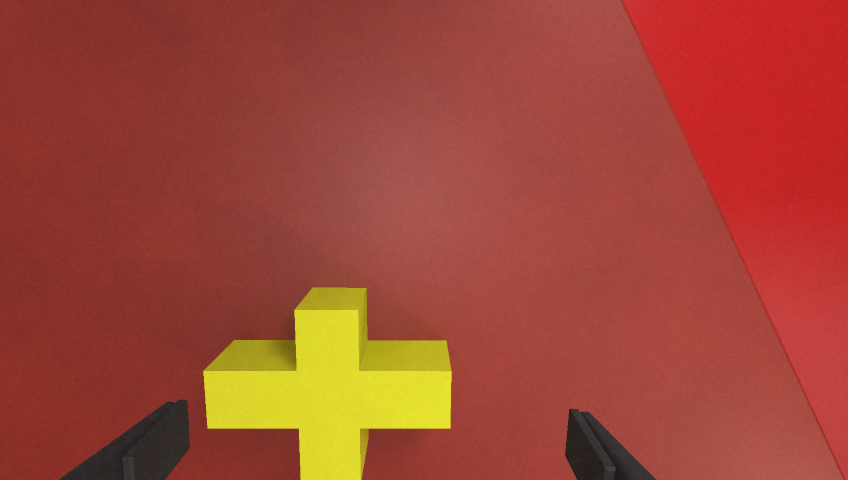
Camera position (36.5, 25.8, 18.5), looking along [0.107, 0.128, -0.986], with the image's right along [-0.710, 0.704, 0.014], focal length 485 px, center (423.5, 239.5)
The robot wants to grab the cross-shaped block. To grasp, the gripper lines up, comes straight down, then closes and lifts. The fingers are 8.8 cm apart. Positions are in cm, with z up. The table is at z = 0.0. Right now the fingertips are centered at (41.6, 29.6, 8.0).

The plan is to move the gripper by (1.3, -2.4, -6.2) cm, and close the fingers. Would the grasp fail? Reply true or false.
false

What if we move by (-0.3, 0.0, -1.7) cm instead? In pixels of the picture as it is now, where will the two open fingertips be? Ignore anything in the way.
(226, 382) and (555, 390)
